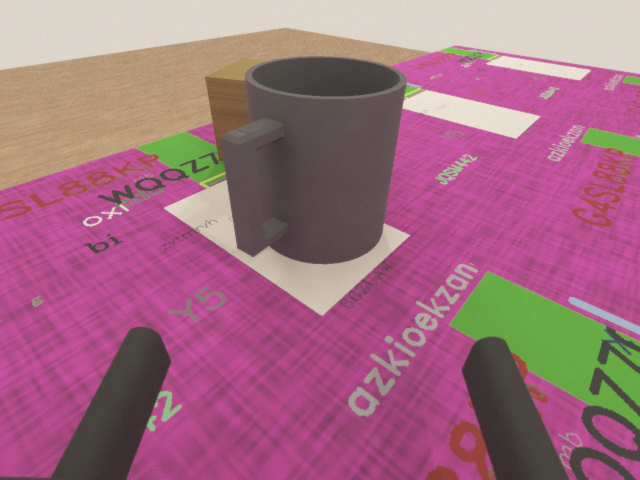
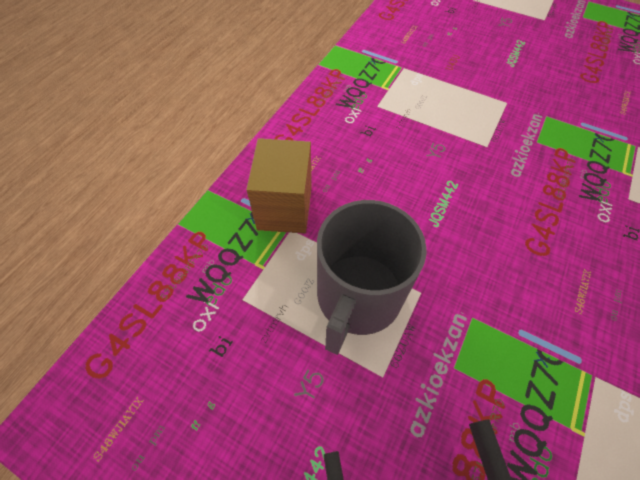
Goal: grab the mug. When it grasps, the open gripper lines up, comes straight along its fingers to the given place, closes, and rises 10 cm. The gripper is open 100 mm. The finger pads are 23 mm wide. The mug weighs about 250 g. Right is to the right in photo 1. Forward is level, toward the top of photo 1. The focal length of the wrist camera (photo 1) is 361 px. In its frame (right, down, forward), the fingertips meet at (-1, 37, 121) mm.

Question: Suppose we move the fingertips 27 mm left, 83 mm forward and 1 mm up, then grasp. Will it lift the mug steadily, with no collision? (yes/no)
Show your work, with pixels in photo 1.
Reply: Open fingertips: (167, 206) and (362, 211)
Their height above the table: 42 mm
Way in: clear.
The fingers overlap it by 12 mm from their tips.
Width at the pads: 14 mm
Once gripped, the pads press on it head-on.
Weight: about 250 g
Center of mass: (317, 173)
The pads can hold that.
Answer: yes

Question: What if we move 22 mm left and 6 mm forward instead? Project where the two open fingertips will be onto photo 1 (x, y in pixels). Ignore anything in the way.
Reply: (107, 333) and (397, 341)

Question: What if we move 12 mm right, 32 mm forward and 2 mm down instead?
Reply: (225, 282) and (470, 289)

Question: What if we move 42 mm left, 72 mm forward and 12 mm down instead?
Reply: (136, 240) and (332, 245)

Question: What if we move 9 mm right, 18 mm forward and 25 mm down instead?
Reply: (218, 346) and (458, 353)

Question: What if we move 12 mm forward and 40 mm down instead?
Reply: (198, 379) and (431, 386)
